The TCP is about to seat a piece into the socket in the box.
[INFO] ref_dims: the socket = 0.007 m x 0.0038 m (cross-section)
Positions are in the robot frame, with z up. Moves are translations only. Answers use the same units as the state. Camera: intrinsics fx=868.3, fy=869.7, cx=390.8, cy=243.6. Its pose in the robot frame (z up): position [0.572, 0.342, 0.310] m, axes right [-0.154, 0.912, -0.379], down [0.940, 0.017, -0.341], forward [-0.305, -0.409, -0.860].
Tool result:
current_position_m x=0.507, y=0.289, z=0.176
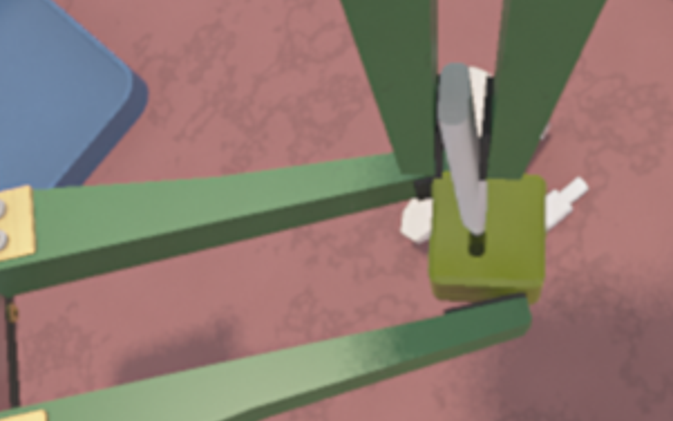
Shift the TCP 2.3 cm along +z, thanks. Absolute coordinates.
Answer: x=0.507, y=0.289, z=0.199

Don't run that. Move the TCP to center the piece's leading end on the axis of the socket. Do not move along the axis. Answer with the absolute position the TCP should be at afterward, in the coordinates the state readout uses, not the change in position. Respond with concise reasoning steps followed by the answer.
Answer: Now at x=0.507, y=0.289, z=0.176
Move by x=0.003, y=0.000, z=0.000
x: 0.507 + 0.003 = 0.510
y: 0.289 + 0.000 = 0.289
z: 0.176 + 0.000 = 0.176
=> x=0.510, y=0.289, z=0.176
